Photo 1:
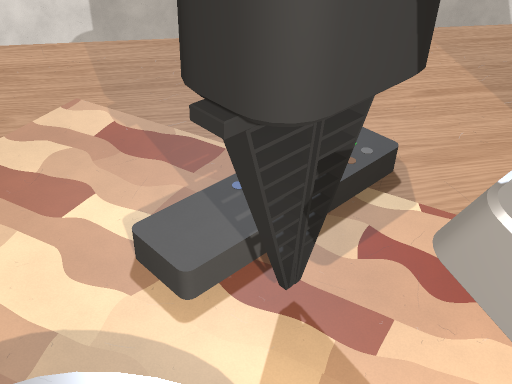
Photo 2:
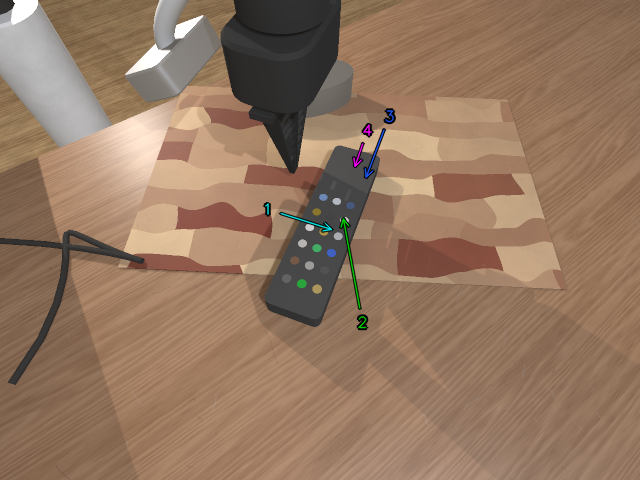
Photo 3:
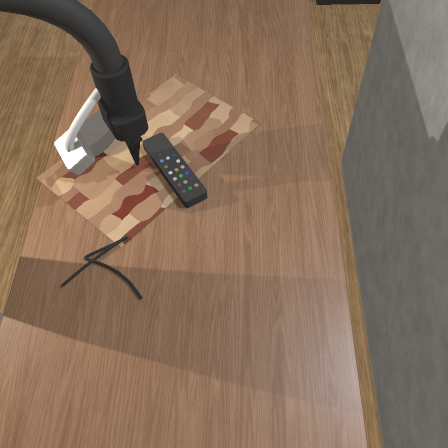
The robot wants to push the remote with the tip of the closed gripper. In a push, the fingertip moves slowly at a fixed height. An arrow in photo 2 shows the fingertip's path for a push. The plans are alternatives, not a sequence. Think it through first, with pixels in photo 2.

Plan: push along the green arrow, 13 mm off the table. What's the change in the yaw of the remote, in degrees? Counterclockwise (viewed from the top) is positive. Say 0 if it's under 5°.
Center of mass: (328, 225)
Path: (359, 308) to (343, 218)
Looking along the push, its line passes 13 mm right of the center of mass.
The fingertip meets that side 63° from head-on, so it slides along it, and the force ends up near the center of mass.
Answer: 0

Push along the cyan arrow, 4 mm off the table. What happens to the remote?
Center of mass: (328, 225)
Path: (280, 213) to (331, 229)
The line of the push goes through the center of mass.
That leaves almost no lever to turn it.
Answer: It slides along with almost no turn.
